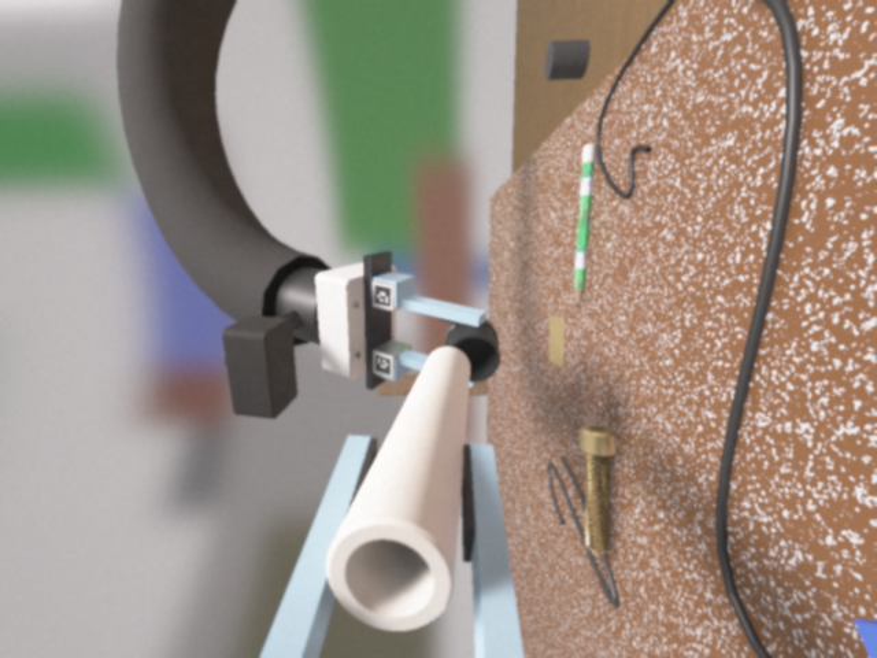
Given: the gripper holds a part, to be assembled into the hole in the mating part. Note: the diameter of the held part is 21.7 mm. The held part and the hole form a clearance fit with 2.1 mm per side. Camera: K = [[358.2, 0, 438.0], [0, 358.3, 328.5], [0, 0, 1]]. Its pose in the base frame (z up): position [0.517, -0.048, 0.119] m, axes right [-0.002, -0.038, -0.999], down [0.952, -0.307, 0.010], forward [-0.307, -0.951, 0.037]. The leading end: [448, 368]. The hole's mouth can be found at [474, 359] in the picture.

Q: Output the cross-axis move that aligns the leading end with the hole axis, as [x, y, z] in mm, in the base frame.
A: [3.7, -3.0, -13.9]
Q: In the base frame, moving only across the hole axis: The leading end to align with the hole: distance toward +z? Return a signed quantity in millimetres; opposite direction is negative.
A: -13.9
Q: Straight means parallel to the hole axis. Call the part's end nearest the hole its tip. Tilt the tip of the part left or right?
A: Left
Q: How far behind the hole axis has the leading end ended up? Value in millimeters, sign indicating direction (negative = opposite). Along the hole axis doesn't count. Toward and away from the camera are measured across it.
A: -5.5
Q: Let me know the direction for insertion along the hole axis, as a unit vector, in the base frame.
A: [-0.64, -0.77, -0.01]
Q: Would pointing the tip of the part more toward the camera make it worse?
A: No
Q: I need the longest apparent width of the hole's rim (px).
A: 47 px
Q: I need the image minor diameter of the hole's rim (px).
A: 42 px
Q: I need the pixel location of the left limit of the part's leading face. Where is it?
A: [426, 368]
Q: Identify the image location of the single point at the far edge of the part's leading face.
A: [449, 389]
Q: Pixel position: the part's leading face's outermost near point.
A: [447, 347]
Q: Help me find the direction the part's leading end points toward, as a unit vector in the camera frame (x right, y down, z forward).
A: [0.11, -0.18, 0.98]
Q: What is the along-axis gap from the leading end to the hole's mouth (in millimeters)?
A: 19.3 mm
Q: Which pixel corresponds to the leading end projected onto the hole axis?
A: [476, 376]
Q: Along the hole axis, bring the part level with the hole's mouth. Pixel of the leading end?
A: [448, 351]
